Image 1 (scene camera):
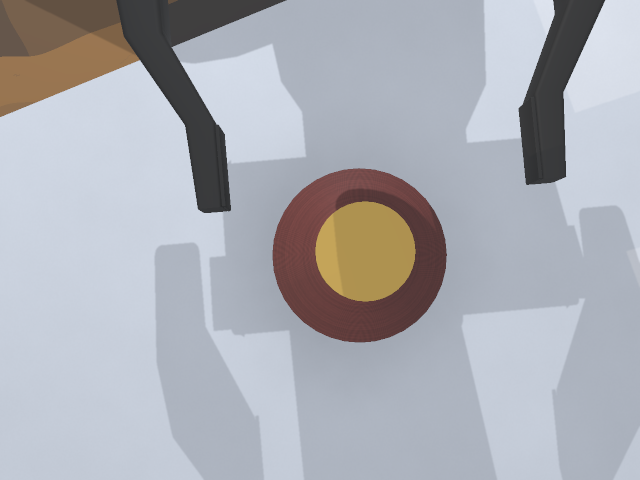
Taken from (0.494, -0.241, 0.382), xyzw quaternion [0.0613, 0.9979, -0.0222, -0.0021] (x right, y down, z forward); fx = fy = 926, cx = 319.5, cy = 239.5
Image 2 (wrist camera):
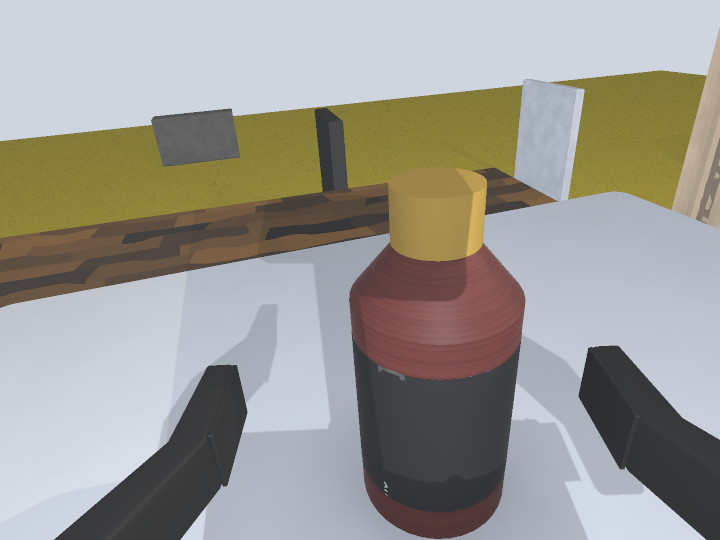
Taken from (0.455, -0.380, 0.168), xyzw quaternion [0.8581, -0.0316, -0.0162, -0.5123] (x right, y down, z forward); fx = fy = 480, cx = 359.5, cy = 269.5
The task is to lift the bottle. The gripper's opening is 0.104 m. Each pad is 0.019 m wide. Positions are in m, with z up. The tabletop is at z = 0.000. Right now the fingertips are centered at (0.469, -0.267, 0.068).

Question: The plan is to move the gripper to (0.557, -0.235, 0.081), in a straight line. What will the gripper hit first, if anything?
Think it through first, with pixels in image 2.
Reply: Path of the gripper's tip: (411, 380) to (646, 271)
Height above the table: 0.068 m to 0.081 m
After 0.039 m, a finger hits the bottle at (357, 363).
Answer: The bottle

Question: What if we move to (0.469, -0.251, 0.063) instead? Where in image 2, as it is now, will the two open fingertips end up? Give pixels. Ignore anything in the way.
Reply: (253, 367) and (559, 352)

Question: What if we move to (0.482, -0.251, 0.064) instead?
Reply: (290, 362) and (597, 347)

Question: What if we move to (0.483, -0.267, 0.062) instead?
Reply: (290, 398) and (625, 382)

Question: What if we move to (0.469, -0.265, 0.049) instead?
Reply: (253, 426) and (570, 411)
